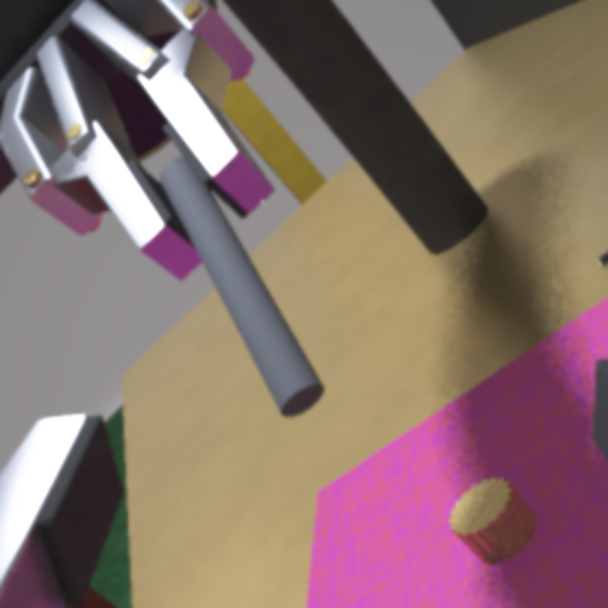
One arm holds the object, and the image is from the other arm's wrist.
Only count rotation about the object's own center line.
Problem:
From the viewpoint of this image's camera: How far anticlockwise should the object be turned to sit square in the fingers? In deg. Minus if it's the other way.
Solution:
+4
